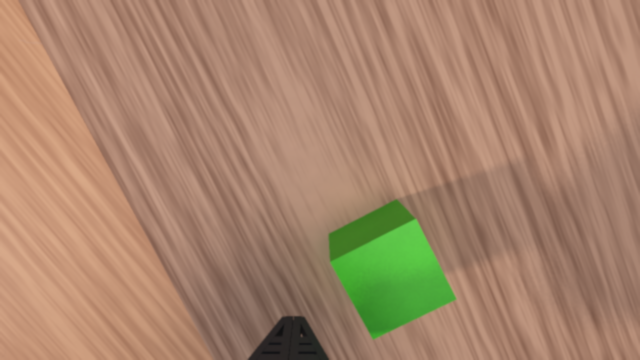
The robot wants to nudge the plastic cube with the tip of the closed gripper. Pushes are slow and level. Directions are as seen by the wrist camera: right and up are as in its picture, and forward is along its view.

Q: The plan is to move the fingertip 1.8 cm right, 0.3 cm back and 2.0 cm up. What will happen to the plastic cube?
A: It slides, and turns clockwise by about 20° (seen from above).

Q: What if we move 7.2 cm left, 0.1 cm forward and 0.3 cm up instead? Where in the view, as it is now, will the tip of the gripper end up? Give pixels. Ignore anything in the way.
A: (89, 310)
